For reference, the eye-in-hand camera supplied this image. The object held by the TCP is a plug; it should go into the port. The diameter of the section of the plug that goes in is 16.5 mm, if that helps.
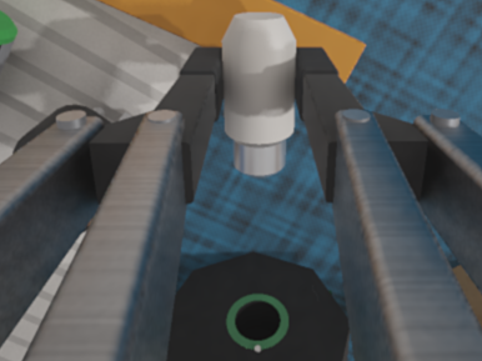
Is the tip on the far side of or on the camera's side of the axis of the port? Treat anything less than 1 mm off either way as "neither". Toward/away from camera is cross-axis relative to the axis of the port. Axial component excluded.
neither
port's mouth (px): [257, 319]
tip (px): [259, 168]
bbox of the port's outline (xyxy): [234, 300, 280, 341]
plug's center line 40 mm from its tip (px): [258, 45]
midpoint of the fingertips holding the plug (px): [259, 69]
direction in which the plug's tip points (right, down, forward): [0.00, 0.95, 0.31]
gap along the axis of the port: 62 mm
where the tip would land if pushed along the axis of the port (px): [260, 318]
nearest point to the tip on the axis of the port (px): [256, 169]
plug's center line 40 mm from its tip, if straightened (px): [258, 45]
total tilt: 0°
